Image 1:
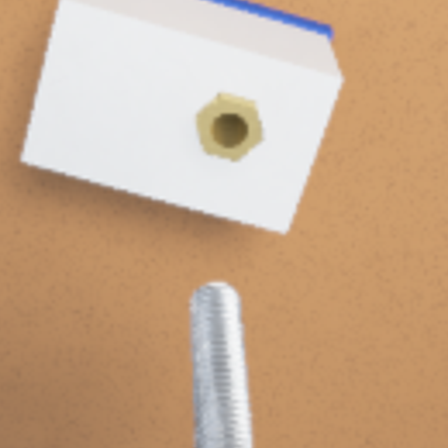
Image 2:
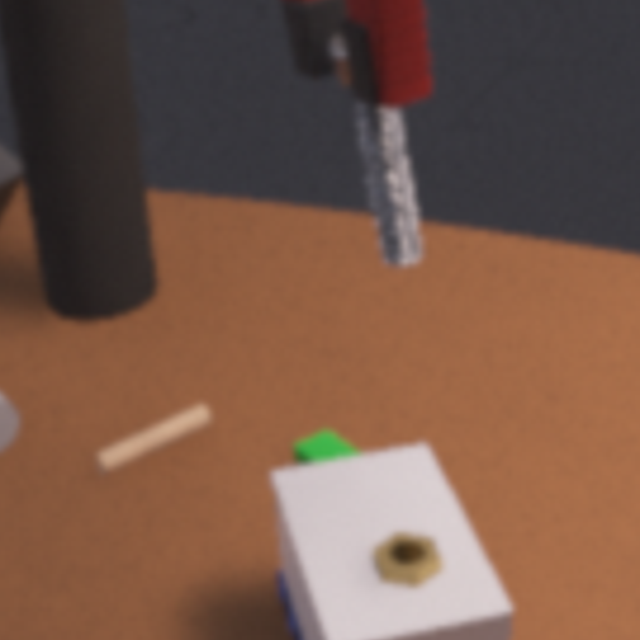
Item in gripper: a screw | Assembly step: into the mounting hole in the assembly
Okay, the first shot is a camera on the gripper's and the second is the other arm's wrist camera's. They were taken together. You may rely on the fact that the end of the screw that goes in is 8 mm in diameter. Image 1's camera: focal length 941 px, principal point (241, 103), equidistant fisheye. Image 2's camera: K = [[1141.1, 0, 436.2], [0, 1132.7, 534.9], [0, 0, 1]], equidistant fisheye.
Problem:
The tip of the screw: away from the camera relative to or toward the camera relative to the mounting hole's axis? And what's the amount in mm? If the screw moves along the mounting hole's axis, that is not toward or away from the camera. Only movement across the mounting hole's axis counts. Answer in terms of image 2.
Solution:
Away, 3.0 mm

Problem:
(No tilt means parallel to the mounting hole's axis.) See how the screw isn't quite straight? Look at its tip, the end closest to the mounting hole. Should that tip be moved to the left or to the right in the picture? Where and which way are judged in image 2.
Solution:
Left

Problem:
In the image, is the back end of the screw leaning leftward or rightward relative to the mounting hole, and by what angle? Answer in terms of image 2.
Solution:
Leftward, 7°

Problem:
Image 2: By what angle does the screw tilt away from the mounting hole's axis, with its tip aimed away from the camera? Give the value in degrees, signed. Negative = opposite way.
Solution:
8

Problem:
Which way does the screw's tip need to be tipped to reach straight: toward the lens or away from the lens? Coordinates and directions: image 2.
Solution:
Toward the lens, by 8°.

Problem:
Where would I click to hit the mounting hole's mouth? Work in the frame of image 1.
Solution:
(229, 130)

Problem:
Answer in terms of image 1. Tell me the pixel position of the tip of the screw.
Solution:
(215, 299)

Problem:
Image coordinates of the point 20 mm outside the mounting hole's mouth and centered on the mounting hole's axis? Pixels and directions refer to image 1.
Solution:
(229, 165)

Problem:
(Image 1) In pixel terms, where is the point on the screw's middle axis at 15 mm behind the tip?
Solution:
(219, 367)

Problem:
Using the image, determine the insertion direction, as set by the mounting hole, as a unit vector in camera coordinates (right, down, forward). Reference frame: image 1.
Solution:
[-0.02, -0.35, 0.94]

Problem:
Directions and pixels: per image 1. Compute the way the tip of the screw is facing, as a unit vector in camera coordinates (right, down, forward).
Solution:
[-0.06, -0.51, 0.86]

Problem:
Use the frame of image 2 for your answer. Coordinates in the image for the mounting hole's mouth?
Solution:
(407, 552)

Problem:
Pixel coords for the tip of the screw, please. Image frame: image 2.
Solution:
(402, 256)

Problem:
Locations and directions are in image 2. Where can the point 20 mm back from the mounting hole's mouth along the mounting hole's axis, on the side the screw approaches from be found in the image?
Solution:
(406, 485)

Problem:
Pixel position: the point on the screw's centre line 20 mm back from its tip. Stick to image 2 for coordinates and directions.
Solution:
(387, 170)

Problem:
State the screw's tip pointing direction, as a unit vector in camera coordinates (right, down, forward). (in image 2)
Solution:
[0.12, 0.66, 0.74]

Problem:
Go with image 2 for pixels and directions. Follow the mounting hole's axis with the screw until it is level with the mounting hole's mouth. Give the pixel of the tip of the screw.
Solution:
(405, 544)

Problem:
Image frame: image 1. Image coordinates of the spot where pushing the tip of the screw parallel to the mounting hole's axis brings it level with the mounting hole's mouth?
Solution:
(218, 125)

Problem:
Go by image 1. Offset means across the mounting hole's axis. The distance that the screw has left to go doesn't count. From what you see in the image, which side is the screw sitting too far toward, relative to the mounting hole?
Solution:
The left

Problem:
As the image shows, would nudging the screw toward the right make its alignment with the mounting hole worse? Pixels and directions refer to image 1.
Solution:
No
